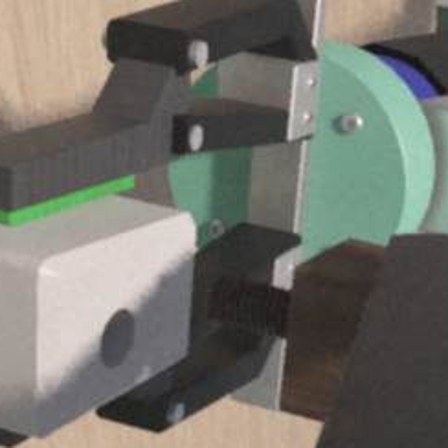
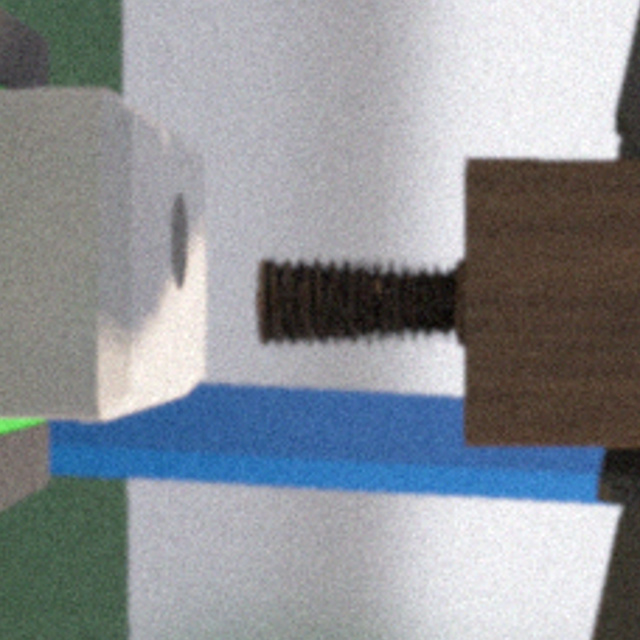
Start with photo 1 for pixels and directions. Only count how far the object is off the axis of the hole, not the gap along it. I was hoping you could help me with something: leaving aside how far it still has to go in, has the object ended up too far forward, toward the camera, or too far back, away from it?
back

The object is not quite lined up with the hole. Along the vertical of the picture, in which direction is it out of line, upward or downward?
Upward

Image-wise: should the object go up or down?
Down

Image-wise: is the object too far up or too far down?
Too far up
